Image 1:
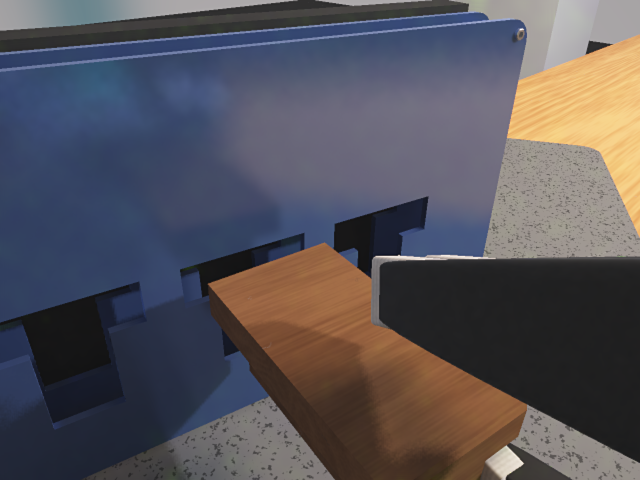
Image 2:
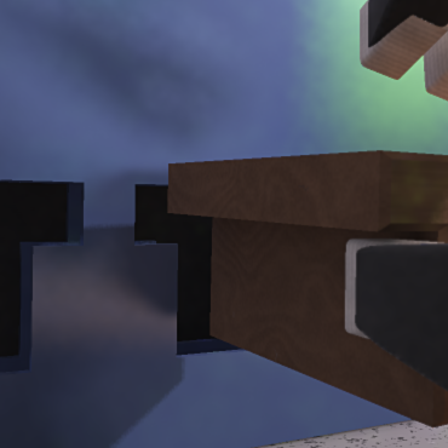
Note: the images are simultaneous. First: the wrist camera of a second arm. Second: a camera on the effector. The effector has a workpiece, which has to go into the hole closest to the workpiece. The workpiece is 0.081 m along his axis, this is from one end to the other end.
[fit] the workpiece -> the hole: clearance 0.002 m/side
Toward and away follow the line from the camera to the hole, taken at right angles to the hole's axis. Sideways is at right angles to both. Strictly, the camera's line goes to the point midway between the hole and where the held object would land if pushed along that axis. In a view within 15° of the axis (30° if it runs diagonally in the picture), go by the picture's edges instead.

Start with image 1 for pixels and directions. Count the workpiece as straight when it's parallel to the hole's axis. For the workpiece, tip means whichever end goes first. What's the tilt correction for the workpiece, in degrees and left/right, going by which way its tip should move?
2° right

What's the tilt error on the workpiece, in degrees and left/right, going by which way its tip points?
2° left

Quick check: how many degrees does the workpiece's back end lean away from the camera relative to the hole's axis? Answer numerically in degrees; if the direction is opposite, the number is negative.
+2

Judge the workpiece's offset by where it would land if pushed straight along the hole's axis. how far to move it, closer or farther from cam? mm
farther, 5 mm

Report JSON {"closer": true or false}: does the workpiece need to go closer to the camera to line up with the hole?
{"closer": false}
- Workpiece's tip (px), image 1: (269, 311)
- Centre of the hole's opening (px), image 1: (249, 303)
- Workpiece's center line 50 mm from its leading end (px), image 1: (366, 414)
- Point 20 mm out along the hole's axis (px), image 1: (275, 336)
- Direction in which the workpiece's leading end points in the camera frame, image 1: [-0.58, -0.44, 0.69]
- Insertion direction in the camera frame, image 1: [-0.53, -0.44, 0.72]
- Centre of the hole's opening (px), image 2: (217, 270)
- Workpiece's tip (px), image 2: (242, 249)
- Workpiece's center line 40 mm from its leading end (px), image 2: (334, 264)
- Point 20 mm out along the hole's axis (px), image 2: (248, 277)
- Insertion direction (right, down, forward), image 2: [-0.51, -0.01, 0.86]
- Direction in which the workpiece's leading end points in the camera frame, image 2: [-0.55, -0.03, 0.83]
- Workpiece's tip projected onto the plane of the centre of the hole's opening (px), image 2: (219, 246)
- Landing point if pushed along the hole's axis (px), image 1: (250, 288)

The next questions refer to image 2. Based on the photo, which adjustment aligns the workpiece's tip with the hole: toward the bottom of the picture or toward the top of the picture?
Down

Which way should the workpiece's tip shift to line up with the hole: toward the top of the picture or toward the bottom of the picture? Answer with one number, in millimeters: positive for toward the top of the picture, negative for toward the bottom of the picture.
-6
